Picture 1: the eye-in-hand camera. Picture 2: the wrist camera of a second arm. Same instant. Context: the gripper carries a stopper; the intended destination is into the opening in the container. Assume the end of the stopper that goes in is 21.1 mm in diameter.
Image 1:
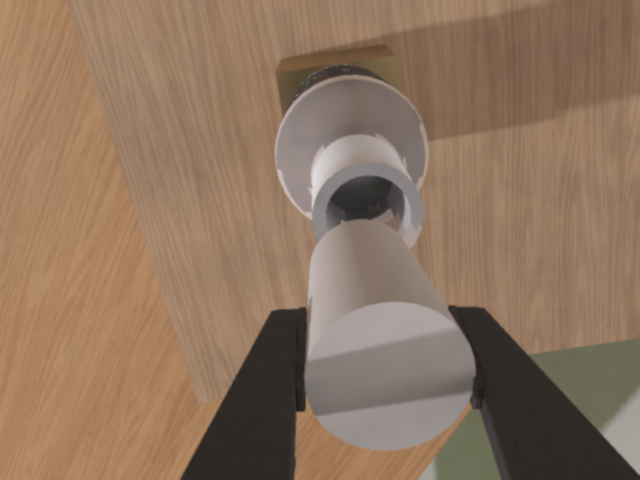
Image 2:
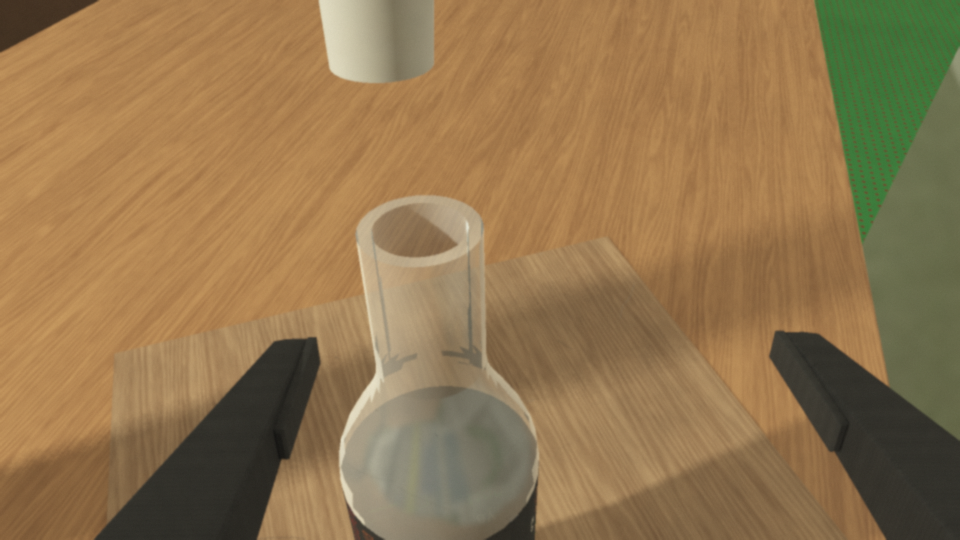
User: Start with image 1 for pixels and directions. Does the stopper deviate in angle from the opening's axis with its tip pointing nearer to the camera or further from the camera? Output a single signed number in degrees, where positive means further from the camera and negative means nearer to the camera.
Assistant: 0

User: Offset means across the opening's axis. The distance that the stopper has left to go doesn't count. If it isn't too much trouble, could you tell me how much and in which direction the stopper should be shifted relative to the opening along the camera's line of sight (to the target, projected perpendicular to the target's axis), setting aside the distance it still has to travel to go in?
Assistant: 2.3 mm away from the camera

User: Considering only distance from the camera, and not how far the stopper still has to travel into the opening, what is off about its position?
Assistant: It is too close to the camera

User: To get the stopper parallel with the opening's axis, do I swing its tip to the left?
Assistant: No

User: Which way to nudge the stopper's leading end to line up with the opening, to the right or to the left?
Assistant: Right

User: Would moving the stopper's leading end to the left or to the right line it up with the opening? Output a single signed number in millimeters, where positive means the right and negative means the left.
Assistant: 3.9
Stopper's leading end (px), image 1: (360,268)
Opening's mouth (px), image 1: (367,217)
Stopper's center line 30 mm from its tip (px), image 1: (380,344)
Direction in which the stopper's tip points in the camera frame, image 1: [-0.03, -0.34, 0.94]
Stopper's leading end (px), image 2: (382,63)
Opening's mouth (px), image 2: (419,228)
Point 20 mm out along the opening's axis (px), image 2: (412,148)
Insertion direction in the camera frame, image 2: [0.02, 0.79, 0.61]
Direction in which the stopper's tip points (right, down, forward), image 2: [-0.01, 0.80, 0.59]
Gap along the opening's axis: 37.7 mm
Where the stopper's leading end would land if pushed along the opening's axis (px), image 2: (400,227)
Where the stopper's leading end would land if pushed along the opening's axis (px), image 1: (350,212)

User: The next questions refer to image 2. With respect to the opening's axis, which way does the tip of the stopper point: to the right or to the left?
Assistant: Left
